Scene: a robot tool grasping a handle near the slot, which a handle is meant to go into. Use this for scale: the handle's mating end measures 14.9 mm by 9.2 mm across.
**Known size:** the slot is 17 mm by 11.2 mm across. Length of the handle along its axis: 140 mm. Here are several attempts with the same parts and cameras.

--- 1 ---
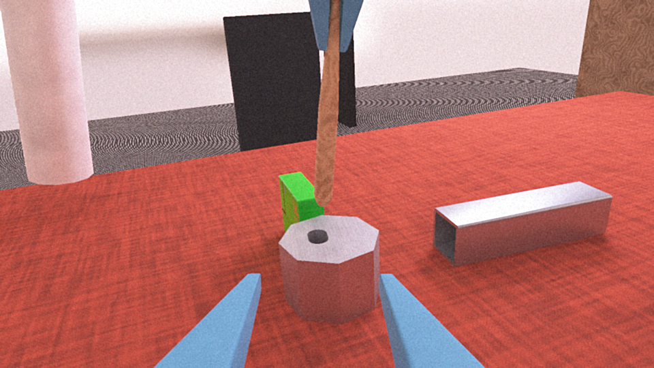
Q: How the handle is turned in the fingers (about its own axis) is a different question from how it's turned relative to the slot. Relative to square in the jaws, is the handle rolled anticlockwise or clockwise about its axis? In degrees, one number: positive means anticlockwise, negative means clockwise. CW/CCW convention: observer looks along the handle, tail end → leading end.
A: 0
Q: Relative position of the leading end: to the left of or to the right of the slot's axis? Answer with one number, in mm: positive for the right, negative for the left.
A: +3.7
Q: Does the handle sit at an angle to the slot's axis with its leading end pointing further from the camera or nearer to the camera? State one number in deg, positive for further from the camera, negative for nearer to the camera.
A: -1
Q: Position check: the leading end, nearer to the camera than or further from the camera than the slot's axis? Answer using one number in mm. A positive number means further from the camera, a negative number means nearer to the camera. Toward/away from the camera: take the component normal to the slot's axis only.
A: +0.6
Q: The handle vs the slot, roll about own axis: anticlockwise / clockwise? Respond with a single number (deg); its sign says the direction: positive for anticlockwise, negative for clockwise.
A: 0
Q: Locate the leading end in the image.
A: [322, 203]
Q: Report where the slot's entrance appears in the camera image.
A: [317, 236]
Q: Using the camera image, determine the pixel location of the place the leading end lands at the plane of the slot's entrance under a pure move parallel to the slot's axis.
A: [324, 235]
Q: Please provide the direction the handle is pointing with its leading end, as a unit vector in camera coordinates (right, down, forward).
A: [-0.06, 0.94, 0.34]

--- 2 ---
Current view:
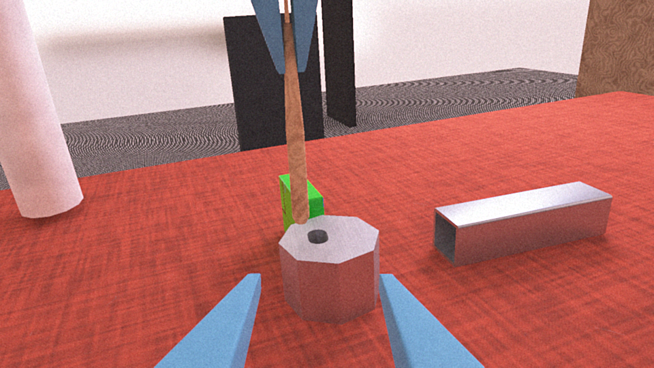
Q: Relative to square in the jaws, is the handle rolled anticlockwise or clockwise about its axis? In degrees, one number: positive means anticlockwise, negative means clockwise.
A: -7
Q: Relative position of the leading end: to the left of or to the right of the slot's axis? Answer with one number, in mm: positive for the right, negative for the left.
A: -8.5
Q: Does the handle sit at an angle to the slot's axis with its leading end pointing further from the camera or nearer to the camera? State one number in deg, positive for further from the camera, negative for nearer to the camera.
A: -4
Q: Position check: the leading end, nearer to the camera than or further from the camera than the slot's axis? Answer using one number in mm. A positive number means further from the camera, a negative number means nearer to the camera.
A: -0.9
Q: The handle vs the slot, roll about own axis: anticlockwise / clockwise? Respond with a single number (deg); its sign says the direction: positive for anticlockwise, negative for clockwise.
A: -4
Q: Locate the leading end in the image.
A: [301, 221]
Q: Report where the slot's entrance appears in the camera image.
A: [317, 236]
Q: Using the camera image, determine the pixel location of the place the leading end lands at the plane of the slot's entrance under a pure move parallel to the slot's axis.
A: [302, 238]
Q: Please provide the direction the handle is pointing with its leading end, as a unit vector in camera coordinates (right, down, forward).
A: [0.05, 0.95, 0.30]

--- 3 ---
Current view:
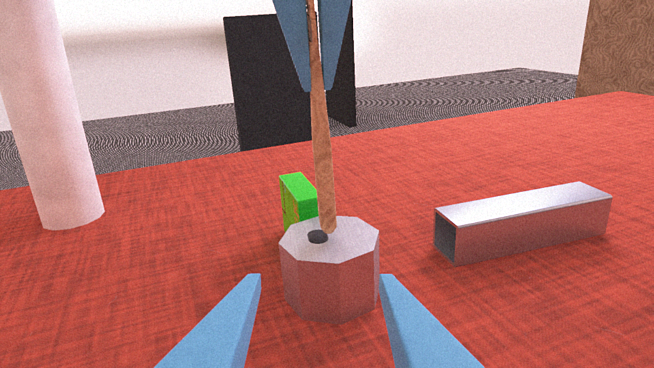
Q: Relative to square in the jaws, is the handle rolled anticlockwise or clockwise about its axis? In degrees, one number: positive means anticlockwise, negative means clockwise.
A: -2
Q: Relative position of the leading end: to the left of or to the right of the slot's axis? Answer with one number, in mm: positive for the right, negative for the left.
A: +6.3
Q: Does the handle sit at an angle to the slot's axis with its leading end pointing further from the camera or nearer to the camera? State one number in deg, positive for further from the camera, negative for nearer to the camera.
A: +6
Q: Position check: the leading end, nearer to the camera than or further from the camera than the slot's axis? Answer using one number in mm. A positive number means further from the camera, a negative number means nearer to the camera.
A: +0.8
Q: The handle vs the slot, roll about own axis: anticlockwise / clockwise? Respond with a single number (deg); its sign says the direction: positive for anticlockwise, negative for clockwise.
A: -2
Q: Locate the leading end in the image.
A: [328, 229]
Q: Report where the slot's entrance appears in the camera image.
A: [317, 236]
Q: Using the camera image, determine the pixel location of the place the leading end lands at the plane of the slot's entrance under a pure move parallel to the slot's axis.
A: [328, 235]
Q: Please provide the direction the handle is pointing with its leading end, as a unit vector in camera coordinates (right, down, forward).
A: [0.07, 0.88, 0.47]

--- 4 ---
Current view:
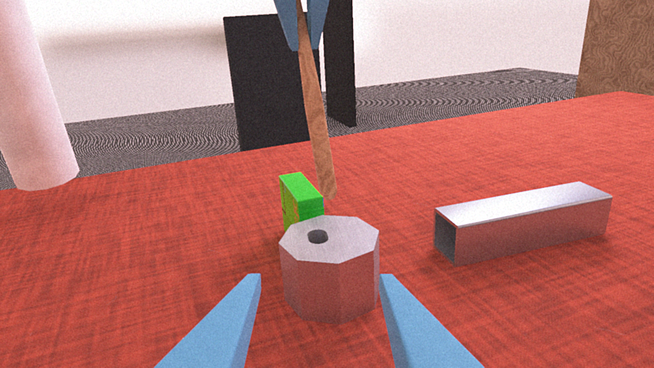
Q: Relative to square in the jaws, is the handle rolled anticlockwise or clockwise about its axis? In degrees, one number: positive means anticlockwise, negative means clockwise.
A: -4
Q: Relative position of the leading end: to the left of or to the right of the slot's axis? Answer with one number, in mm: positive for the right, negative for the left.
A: +7.8
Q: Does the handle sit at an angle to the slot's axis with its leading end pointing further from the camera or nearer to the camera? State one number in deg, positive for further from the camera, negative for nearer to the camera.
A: -4
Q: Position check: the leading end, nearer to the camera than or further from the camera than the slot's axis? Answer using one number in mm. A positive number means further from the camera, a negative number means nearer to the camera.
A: +5.6
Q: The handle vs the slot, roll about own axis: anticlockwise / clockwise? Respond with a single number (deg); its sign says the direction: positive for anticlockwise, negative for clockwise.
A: +2
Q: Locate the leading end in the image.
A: [329, 197]
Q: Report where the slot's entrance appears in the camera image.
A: [317, 236]
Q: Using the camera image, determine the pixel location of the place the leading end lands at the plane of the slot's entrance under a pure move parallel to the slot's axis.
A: [331, 230]
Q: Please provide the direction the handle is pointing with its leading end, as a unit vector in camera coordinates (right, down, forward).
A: [0.16, 0.94, 0.30]

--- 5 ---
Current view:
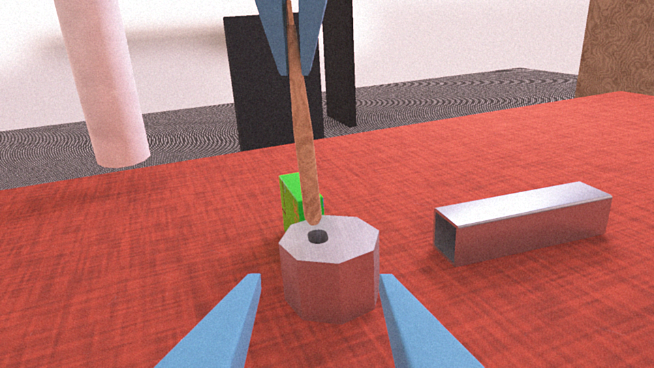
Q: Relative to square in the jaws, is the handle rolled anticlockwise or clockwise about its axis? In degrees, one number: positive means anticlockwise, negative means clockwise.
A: +13
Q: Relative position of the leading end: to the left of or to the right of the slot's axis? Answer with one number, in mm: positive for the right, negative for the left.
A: -1.7
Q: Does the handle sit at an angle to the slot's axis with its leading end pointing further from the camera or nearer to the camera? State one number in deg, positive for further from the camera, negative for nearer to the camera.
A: 0
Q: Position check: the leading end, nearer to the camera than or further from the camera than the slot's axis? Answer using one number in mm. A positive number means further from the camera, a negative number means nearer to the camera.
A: -1.6
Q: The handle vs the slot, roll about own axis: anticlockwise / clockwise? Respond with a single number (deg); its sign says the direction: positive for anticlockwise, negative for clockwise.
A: 0
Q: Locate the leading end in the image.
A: [313, 221]
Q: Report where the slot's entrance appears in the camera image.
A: [317, 236]
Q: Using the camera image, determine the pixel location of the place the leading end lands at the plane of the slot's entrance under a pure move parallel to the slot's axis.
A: [314, 238]
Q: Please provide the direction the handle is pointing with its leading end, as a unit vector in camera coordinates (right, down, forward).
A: [0.09, 0.92, 0.37]

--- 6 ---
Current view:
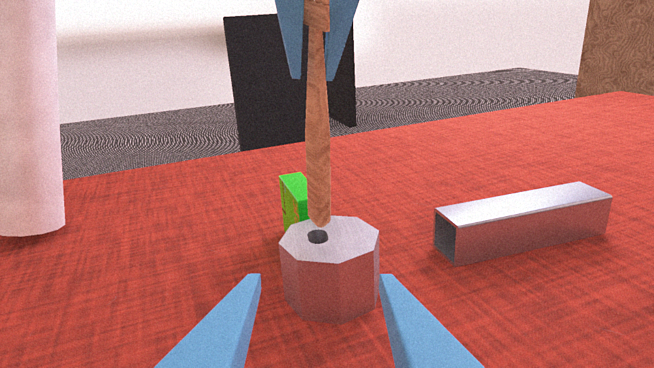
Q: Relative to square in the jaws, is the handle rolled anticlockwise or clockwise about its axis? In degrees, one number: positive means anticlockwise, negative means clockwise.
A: +25
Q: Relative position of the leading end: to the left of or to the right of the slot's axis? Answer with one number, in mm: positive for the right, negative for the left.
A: +1.4
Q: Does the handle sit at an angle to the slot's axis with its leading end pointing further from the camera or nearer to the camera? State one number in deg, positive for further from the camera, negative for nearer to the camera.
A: +11
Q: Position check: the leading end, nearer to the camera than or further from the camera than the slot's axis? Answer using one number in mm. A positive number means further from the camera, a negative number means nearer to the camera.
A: -4.7
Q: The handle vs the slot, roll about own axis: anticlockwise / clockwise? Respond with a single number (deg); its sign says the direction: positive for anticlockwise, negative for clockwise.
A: +23
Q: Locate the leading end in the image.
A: [319, 222]
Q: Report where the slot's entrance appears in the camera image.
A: [317, 236]
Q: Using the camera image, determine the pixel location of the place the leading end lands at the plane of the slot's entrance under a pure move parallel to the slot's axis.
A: [320, 240]
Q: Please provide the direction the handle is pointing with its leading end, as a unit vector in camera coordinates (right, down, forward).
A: [0.01, 0.84, 0.54]
